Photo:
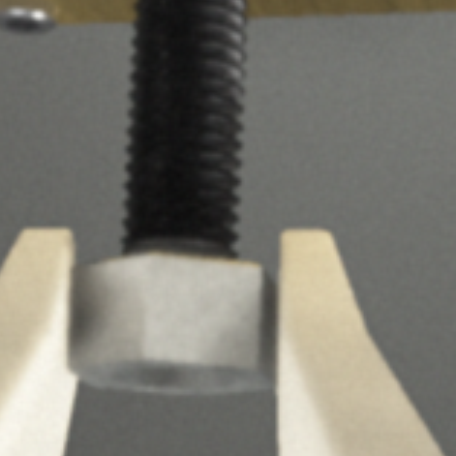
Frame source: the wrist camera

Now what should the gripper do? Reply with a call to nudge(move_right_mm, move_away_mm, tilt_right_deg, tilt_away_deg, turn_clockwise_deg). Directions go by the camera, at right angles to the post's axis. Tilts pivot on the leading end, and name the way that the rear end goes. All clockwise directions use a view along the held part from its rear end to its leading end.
nudge(0.0, 0.0, 0, 0, 0)
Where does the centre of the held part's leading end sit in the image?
(178, 277)
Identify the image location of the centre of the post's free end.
(179, 259)
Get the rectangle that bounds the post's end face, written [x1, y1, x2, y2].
[121, 246, 236, 272]
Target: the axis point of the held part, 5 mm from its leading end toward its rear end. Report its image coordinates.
(175, 336)
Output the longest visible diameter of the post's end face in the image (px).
115
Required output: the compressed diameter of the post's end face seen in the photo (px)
25
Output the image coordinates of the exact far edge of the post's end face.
(178, 271)
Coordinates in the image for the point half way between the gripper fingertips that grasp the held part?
(177, 308)
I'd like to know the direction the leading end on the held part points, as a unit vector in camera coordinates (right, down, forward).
[0.03, -0.97, 0.25]
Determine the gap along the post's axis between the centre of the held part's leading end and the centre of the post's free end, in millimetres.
1
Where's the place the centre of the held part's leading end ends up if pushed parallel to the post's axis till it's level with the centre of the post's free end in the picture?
(179, 259)
